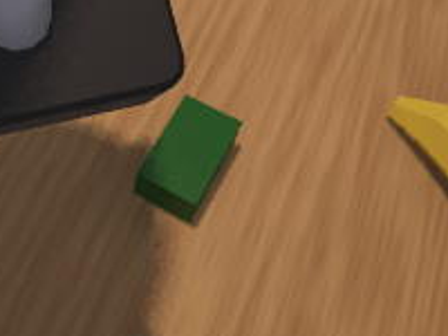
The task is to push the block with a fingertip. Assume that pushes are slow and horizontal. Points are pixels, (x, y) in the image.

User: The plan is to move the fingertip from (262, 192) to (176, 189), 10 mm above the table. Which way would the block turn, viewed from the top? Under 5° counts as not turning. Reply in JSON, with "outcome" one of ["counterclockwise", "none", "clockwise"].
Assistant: {"outcome": "clockwise"}

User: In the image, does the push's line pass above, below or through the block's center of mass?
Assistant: Below it

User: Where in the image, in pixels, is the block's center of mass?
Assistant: (187, 157)

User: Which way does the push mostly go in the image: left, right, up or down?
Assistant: left
